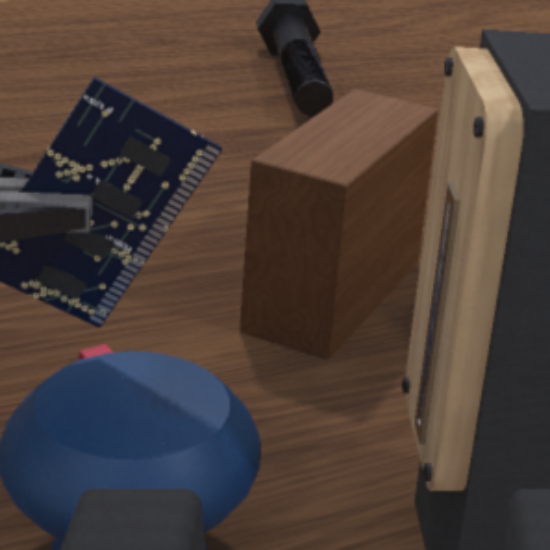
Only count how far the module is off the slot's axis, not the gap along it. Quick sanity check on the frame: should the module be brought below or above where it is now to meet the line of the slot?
Below
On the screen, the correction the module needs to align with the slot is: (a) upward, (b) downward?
(b) downward
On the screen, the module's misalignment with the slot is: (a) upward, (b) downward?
(a) upward
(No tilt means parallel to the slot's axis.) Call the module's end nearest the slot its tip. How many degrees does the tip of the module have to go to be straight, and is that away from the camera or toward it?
19°, toward the camera
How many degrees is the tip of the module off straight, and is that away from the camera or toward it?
19°, away from the camera
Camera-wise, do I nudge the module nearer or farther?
nearer
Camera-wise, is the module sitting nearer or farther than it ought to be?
farther
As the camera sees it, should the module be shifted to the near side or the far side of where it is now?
the near side
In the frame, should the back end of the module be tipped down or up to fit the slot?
down
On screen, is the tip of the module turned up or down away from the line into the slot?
down
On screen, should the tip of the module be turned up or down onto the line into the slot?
up
